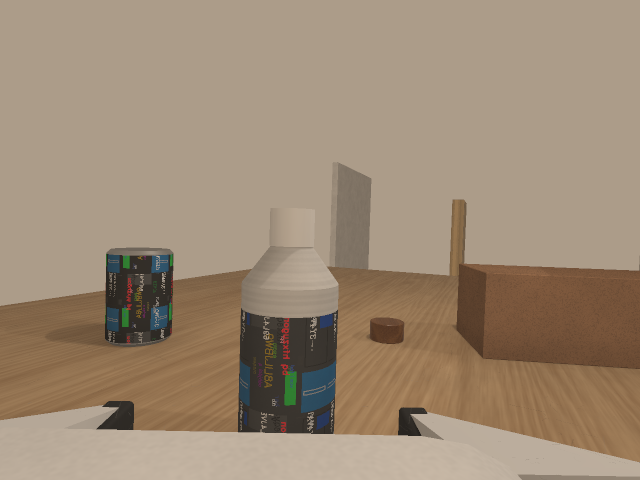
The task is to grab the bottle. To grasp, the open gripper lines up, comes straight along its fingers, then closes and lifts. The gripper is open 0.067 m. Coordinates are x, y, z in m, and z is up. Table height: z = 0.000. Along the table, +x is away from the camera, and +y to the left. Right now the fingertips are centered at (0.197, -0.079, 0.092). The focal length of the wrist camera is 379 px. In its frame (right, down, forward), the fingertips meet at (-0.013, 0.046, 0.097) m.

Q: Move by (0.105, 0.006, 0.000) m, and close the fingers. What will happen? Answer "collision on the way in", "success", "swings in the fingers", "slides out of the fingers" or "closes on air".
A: closes on air
